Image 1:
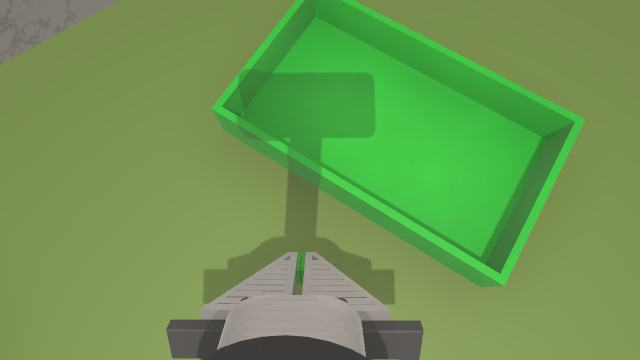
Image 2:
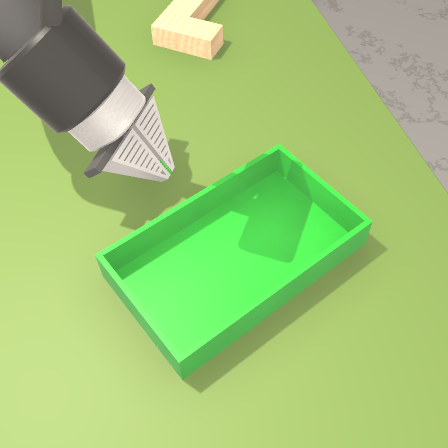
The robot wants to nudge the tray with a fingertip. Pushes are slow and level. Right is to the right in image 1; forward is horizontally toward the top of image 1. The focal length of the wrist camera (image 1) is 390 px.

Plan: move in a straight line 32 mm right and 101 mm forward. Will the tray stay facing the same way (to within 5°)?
No

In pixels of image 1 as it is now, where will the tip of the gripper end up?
(359, 82)

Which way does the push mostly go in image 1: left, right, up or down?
up

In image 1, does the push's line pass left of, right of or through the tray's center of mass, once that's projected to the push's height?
Left of it

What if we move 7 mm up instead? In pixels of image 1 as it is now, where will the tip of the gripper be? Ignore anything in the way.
(301, 257)

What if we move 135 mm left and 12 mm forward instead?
(42, 235)

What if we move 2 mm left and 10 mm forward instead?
(299, 239)
